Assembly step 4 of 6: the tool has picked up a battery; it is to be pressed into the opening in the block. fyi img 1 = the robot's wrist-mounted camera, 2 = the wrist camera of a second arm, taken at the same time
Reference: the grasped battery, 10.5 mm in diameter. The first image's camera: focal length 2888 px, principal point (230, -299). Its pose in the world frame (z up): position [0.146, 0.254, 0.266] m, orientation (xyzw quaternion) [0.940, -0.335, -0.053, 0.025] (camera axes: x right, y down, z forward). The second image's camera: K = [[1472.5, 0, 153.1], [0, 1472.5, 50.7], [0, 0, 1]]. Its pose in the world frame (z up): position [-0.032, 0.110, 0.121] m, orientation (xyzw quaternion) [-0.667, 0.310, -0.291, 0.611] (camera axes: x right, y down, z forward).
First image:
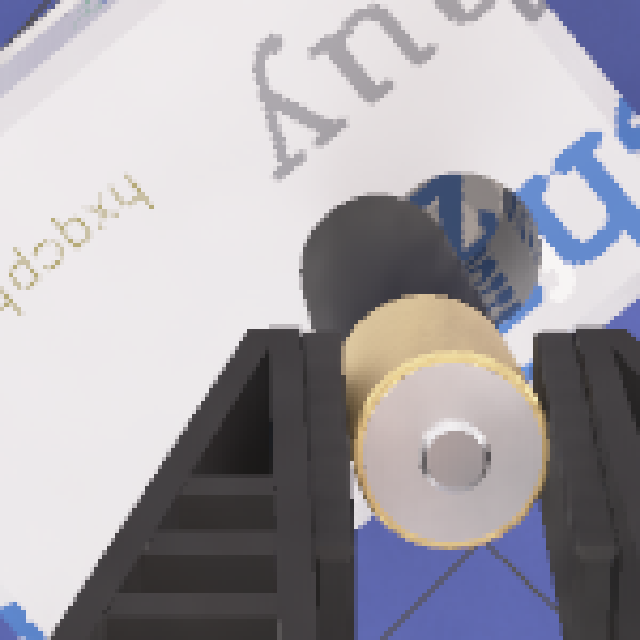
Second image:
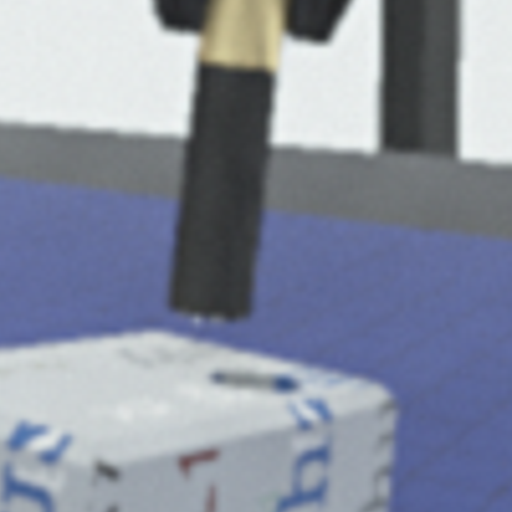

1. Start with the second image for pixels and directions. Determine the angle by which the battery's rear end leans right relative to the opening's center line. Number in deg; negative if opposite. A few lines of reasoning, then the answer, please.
Tip at (208, 314)
30 mm back along its center line: (237, 68)
If it were straight, that would be at (230, 67)
The difference has a component of 6.3 px right
At about 8.25 px/mm, that's 6.3 / 8.25 = 0.8 mm
Its rear end leans asin(0.8 / 30) = 2° that way, so its tip points left
Answer: +2
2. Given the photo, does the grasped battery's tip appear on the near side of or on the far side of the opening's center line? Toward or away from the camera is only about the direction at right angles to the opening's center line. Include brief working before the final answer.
The second image: tip at (208, 314), opening at (254, 381)
The first image: tip at (376, 270), opening at (460, 253)
Let g be the gap along the axis, d the offset away from the second image's camera, and s the offset to the right in the second image
s ≈ -6.3 mm
In the second image it looks 7.3 mm out along the axis: 0.98 g + 0.19 d = 7.3
In the first image it looks -1.6 mm out along the axis: 0.21 g - 0.72 d + 0.66 s = -1.6
Solving: g = 7.7 mm, d = -1.3 mm
Answer: Near side
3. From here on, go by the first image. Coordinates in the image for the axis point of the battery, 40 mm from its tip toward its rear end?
(443, 431)
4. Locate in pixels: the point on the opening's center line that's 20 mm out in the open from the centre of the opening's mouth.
(491, 314)
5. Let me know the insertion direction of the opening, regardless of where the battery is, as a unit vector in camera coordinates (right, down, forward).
[-0.02, 0.00, 1.00]
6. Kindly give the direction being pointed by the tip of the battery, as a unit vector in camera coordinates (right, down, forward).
[-0.04, -0.02, 1.00]
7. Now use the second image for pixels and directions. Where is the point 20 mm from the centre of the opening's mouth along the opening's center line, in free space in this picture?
(269, 217)
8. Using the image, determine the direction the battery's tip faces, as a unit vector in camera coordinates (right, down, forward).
[-0.12, 0.99, 0.00]
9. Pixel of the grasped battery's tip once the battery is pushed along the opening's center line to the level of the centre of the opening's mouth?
(202, 378)
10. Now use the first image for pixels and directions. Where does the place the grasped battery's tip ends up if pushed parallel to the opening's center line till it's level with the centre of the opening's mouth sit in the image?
(368, 248)
